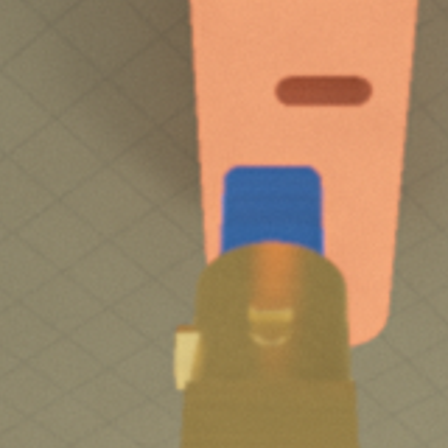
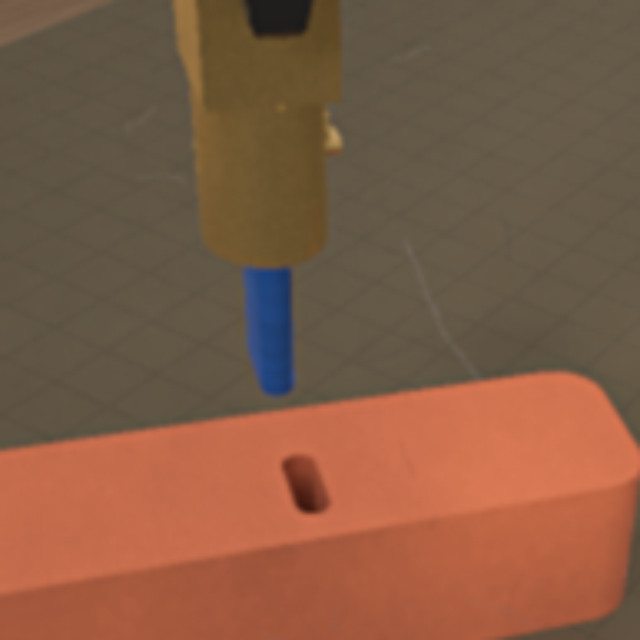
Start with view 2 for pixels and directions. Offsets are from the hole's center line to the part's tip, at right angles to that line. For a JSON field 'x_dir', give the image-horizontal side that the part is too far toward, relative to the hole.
left
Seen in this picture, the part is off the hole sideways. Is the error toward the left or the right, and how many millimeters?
Toward the left, 4.2 mm
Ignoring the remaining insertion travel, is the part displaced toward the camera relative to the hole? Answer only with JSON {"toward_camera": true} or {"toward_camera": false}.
{"toward_camera": false}
